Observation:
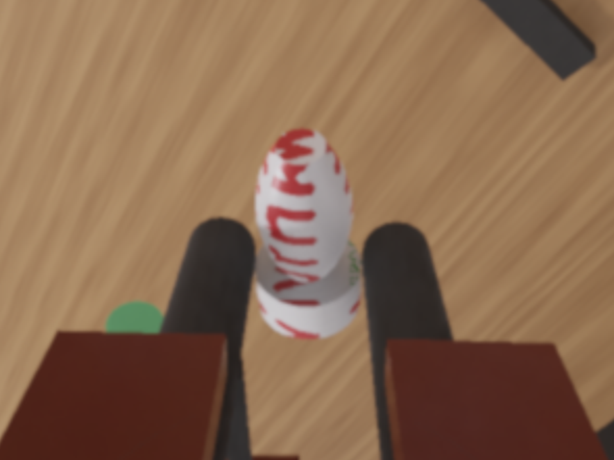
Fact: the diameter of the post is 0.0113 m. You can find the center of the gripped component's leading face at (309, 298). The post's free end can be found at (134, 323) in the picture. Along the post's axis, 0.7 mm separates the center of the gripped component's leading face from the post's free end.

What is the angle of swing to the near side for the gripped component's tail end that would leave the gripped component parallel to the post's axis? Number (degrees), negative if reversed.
-1
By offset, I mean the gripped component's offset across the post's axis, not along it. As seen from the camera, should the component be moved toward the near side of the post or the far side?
near
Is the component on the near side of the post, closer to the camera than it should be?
No
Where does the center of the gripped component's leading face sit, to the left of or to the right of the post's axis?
right
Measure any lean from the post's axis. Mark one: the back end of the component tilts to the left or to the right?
left
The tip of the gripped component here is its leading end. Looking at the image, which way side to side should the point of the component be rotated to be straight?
Left
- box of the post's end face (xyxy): [105, 301, 164, 347]
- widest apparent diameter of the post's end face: 59 px
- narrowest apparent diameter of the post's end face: 45 px
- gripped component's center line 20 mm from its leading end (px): (305, 232)
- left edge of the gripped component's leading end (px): (259, 304)
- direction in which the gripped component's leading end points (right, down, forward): [0.03, 0.62, 0.78]
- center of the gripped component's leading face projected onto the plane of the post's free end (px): (309, 300)
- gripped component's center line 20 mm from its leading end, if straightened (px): (311, 229)
